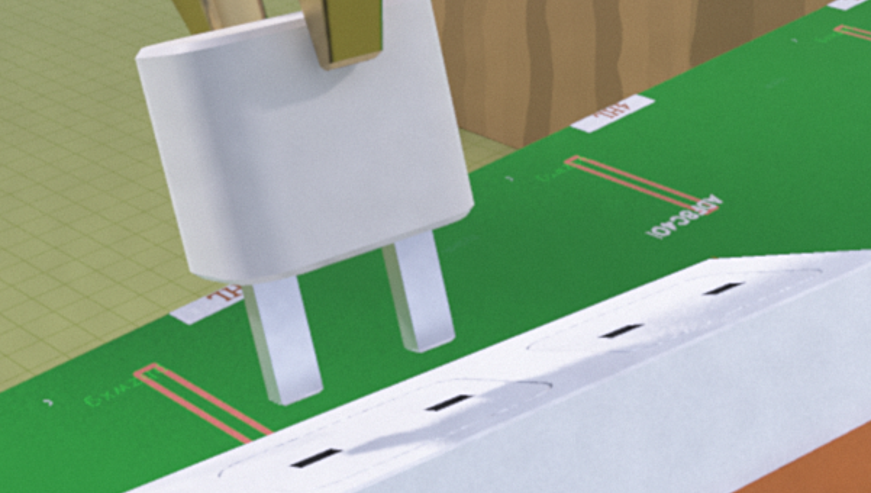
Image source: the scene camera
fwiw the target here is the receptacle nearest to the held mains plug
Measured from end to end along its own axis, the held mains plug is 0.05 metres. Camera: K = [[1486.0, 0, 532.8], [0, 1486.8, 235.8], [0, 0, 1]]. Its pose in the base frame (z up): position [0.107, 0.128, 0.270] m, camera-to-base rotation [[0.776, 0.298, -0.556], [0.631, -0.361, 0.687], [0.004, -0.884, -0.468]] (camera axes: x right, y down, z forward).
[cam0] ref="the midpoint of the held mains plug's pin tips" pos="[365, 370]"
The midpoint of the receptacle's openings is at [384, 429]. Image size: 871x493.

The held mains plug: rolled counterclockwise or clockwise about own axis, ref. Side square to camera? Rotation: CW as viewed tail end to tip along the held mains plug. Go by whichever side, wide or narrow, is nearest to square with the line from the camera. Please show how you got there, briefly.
Across its tip, its midline runs from [276, 405] to [448, 338]
Square to the camera, that would run from [266, 394] to [463, 346]
So it's rolled about 26° counterclockwise
So: Counterclockwise

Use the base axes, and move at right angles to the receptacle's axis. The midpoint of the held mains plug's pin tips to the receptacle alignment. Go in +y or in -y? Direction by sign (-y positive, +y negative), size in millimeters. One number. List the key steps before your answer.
Move right ≈ 0.2 mm, along [0.58, 0.79, 0.19]
Move away from the camera ≈ -0.9 mm, along [-0.69, 0.60, -0.40]
y: 0.2 × 0.79 + -0.9 × 0.6 = -0.4 mm
So: 0.4

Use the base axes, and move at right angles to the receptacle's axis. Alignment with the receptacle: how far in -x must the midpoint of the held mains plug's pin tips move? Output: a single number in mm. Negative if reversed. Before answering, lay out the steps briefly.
Move right ≈ 0.2 mm, along [0.58, 0.79, 0.19]
Move away from the camera ≈ -0.9 mm, along [-0.69, 0.60, -0.40]
x: 0.2 × 0.58 + -0.9 × -0.69 = 0.7 mm
So: -0.7

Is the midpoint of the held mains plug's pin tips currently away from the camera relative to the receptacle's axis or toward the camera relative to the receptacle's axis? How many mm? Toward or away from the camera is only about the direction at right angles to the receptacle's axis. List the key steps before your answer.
Tip at [365, 370], receptacle at [384, 429]
Gap along the axis ≈ 8.7 mm
Pushed straight in, it lands at [382, 428]
Its miss has a component of 1.3 px away from the camera
Scale that way ≈ 1.49 px/mm
Offset = 1.3 / 1.49 = 0.9 mm
So: 0.9 mm away

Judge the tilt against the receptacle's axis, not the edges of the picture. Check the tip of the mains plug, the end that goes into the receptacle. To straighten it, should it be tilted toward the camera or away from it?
Toward the camera

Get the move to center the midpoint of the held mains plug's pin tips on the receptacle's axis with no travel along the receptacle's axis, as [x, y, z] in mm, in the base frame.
[0.7, -0.4, 0.4]

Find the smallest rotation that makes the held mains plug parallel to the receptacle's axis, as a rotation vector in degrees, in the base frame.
[-1, -7, 0]

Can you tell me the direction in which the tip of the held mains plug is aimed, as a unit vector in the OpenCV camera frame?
[0.20, 0.96, 0.21]

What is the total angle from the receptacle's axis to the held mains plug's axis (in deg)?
7
